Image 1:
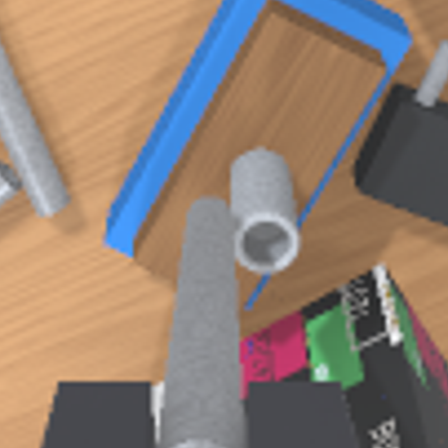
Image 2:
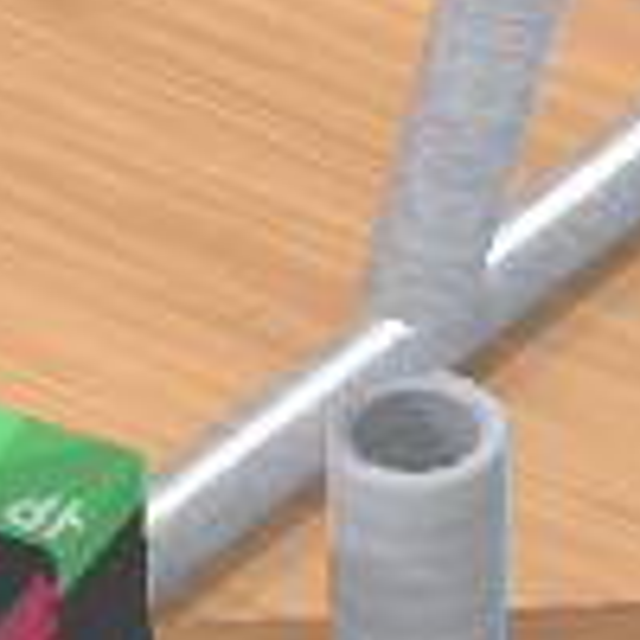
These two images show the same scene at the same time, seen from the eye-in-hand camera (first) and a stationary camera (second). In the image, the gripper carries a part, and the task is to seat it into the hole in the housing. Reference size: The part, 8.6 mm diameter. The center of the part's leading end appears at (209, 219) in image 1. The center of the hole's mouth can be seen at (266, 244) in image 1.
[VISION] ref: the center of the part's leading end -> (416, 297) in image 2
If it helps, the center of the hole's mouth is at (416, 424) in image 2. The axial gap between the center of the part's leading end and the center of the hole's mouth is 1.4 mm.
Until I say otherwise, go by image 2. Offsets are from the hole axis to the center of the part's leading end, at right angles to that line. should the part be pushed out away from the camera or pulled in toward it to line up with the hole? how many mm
pulled in toward the camera, 12.3 mm
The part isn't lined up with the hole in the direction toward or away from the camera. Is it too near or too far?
Too far
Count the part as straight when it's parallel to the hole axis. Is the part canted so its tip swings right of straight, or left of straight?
Left
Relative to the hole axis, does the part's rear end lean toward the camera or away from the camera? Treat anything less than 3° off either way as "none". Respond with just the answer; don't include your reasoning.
Away
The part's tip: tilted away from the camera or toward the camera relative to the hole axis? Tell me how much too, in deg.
Toward, 8.9°
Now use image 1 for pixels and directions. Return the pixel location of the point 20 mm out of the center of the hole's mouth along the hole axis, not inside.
(271, 297)
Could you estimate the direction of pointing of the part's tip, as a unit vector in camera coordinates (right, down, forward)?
[0.01, -0.14, 0.99]
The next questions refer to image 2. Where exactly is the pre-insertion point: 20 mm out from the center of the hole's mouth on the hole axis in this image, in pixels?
(414, 198)
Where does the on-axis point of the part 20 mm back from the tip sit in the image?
(482, 55)
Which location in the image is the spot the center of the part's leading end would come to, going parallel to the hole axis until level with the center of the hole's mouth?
(416, 311)
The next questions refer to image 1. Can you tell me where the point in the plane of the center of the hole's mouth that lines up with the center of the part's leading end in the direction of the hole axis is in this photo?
(209, 216)
